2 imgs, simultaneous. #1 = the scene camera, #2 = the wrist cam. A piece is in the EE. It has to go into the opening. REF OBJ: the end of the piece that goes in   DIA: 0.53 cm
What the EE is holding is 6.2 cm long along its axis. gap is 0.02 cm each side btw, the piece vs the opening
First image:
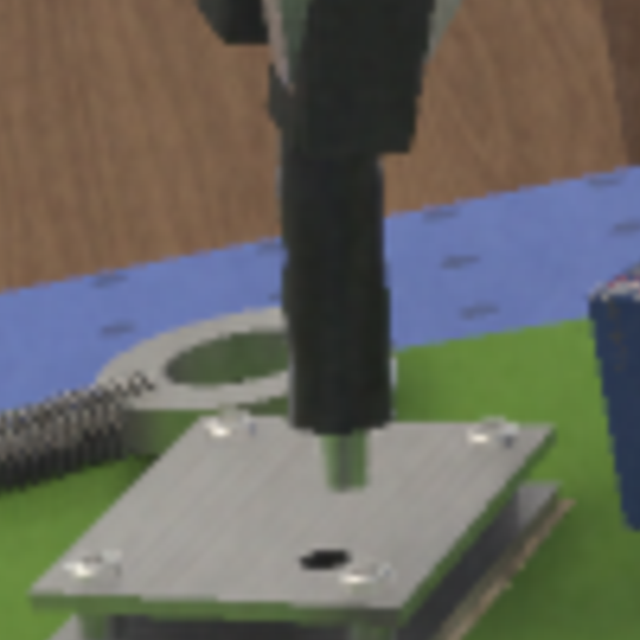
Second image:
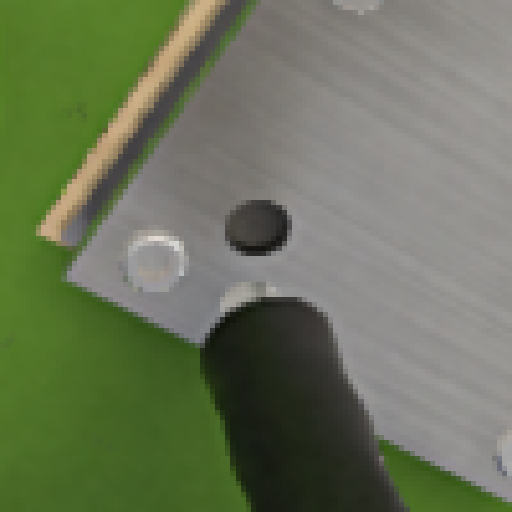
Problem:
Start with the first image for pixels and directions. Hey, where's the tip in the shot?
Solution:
(345, 485)
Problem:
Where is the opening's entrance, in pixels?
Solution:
(325, 560)
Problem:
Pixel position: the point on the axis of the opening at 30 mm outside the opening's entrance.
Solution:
(296, 292)
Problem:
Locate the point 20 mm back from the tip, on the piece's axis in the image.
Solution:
(336, 299)
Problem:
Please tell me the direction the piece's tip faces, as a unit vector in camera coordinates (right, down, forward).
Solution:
[0.06, 0.95, 0.32]
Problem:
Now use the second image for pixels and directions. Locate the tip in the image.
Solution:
(249, 305)
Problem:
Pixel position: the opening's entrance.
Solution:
(258, 228)
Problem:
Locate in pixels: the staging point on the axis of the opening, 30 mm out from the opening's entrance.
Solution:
(310, 417)
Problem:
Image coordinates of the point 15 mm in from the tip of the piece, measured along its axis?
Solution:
(289, 412)
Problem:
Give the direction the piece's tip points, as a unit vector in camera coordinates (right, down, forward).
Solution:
[-0.29, -0.52, 0.81]
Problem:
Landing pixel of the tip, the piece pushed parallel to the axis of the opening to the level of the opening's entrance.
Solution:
(236, 255)
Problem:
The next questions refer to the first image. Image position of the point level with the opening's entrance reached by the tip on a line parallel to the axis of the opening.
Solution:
(353, 561)
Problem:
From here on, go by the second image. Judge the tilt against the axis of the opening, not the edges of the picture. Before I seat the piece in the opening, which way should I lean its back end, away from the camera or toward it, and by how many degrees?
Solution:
Toward the camera, by 5 degrees.
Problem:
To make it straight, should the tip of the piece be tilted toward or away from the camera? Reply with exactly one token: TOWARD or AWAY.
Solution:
AWAY
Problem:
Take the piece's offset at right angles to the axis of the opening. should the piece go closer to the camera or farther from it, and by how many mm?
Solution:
closer to the camera, 2.1 mm
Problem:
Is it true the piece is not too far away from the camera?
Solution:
No
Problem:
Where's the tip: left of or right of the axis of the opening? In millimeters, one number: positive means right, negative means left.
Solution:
-2.4
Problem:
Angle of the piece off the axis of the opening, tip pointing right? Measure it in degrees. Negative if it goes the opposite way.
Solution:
-4
